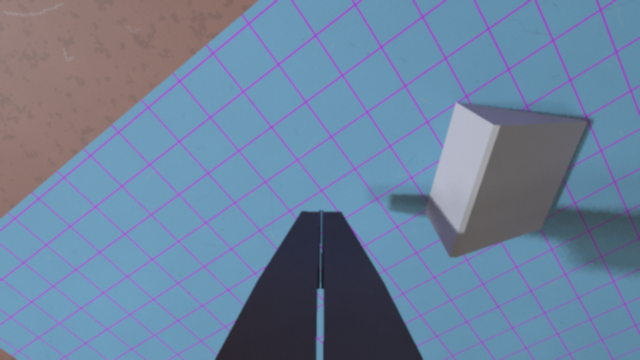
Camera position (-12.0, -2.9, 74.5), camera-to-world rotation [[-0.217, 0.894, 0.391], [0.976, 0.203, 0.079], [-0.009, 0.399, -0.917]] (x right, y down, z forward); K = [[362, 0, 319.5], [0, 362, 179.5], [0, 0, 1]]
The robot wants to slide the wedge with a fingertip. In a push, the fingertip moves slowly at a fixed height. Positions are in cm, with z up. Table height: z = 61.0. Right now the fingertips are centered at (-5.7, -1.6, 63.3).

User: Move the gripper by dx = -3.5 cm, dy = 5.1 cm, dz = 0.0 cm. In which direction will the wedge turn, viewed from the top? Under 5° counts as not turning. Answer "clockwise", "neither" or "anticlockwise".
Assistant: clockwise

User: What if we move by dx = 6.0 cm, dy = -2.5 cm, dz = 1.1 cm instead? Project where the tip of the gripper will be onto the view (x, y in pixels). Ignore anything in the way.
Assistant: (224, 352)
